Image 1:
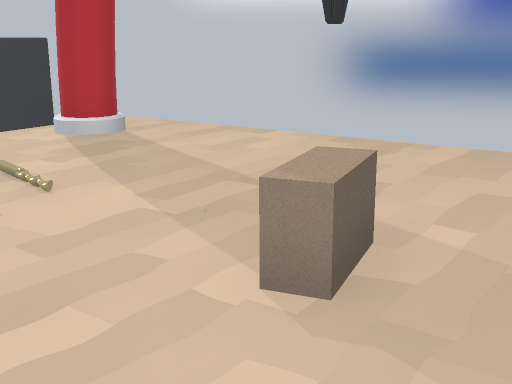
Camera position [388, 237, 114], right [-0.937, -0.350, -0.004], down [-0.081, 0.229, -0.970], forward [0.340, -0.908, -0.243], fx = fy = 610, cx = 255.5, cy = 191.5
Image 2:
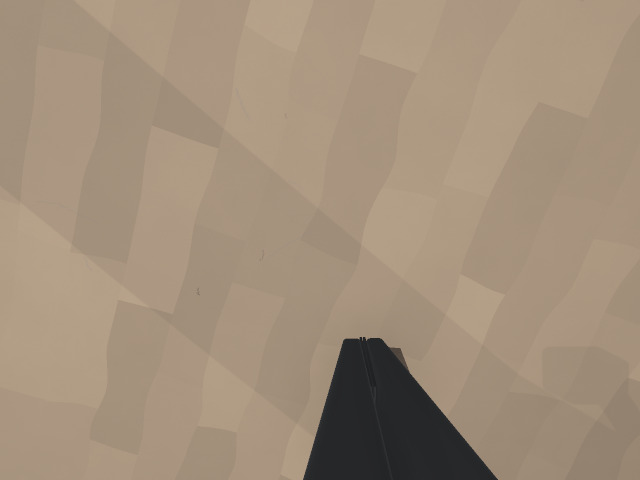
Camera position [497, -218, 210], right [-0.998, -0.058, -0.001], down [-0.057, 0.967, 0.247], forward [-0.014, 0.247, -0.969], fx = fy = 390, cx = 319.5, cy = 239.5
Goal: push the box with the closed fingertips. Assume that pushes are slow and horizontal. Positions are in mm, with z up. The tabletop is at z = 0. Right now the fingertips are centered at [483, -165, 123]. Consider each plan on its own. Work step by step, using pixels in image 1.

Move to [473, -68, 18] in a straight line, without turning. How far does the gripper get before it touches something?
Path of the gripper's tip: [334, 23] to [305, 222]
Height above the table: 123 mm to 18 mm
After 96 mm, a finger hits the box at [317, 146].
Answer: About 96 mm

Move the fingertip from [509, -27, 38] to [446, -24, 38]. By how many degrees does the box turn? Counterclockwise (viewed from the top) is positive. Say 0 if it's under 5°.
Center of mass: [323, 213]
Path: [211, 199] to [337, 213]
Looking along the push, its line passes 32 mm right of the center of mass.
Pushing on the right turns it counterclockwise.
Answer: 41
